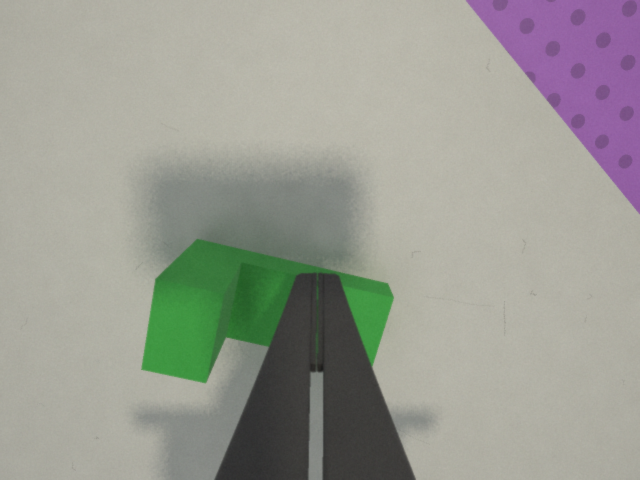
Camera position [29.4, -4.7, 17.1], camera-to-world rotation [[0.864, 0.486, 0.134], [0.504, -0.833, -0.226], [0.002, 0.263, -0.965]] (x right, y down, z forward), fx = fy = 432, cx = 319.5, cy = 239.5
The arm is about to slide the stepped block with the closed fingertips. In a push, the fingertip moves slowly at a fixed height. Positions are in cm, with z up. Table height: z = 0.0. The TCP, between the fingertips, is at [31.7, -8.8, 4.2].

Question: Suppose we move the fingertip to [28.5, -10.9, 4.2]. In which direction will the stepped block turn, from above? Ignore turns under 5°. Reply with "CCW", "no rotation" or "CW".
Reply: CCW
